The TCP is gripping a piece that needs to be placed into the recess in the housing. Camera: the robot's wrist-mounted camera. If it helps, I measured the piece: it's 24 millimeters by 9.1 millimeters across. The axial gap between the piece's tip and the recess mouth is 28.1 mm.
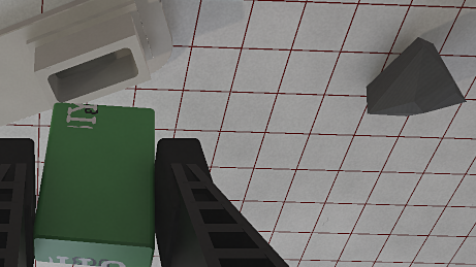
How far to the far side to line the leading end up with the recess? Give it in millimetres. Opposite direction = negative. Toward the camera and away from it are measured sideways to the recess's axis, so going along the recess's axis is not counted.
4
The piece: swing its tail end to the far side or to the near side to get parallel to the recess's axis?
near side
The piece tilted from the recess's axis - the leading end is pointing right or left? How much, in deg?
right, 7.6°
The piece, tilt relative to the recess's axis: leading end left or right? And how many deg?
right, 7.6°
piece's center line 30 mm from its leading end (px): [95, 215]
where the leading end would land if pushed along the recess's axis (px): [96, 62]
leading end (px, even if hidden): [103, 118]
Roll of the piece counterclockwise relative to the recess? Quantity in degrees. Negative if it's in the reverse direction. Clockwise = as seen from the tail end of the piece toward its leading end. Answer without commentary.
-22.2
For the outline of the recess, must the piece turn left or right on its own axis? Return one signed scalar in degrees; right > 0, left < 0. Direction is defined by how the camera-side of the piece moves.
-22.2
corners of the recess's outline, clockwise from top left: [45, 76], [129, 45], [140, 75], [58, 104]
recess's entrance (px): [92, 75]
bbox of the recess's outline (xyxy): [45, 45, 140, 104]
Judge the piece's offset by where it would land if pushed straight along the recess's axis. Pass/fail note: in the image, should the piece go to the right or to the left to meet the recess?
To the left
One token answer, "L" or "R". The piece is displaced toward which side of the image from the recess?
R
